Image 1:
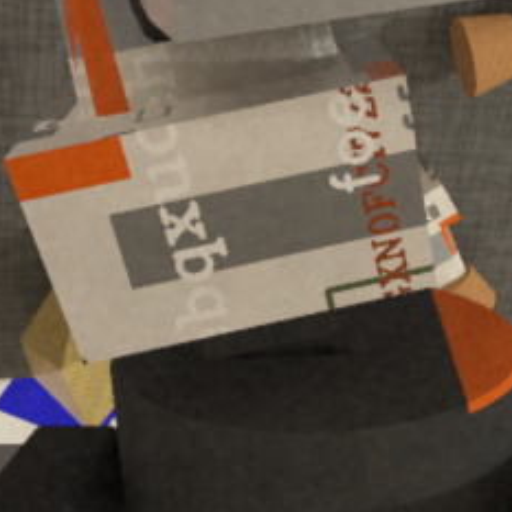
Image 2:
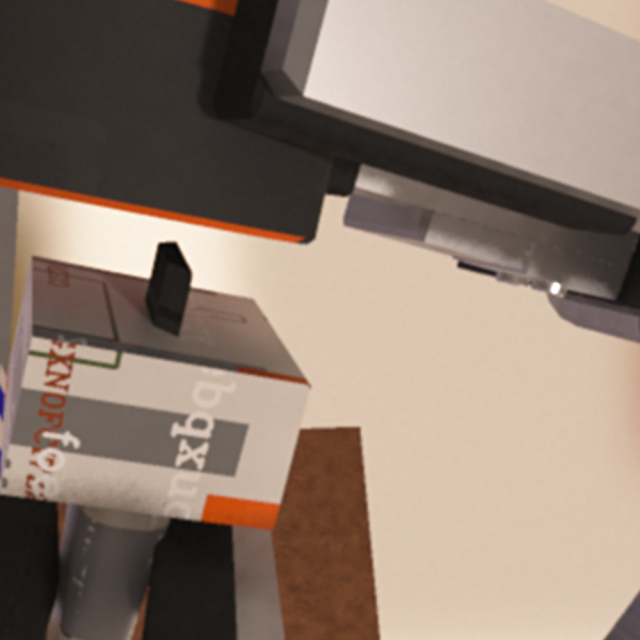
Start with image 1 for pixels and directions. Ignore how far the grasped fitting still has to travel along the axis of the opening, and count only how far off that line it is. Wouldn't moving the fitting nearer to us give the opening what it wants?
No
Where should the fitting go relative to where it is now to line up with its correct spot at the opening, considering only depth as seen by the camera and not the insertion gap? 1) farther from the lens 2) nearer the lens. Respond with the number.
1
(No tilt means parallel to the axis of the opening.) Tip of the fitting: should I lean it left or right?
Left.
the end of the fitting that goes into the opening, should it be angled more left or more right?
left
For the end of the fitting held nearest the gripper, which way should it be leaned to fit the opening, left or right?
right
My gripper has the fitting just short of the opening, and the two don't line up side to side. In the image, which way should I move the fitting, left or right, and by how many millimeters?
Right, 0.9 mm
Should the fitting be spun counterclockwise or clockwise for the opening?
Clockwise
